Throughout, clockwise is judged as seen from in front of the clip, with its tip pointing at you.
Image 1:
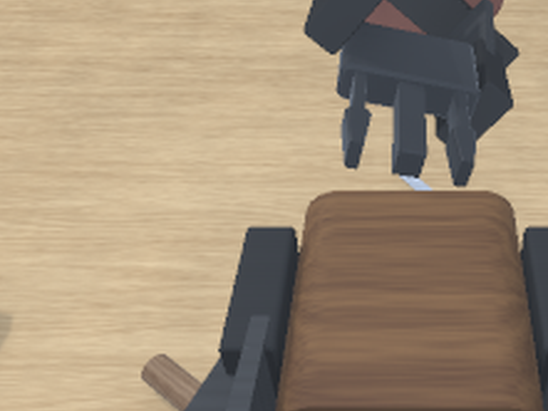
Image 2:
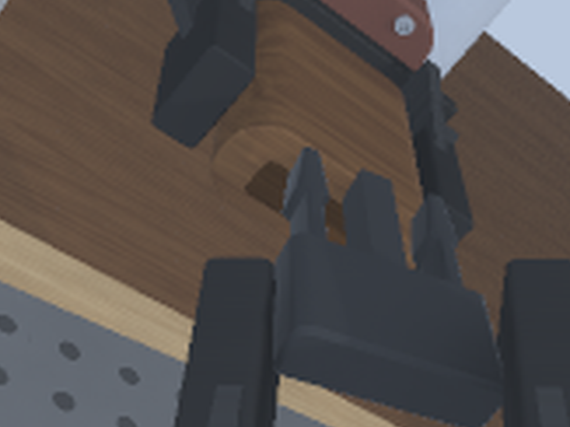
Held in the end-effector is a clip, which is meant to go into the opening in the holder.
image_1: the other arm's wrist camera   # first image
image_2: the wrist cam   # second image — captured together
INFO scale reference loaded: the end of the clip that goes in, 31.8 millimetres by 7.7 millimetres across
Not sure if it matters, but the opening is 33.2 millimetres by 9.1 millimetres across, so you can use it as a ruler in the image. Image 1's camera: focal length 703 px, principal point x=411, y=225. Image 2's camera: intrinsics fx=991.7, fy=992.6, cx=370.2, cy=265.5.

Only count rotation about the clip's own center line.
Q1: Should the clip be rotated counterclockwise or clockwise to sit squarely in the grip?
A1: clockwise

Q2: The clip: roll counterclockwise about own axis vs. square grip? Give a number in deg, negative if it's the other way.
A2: +27.7
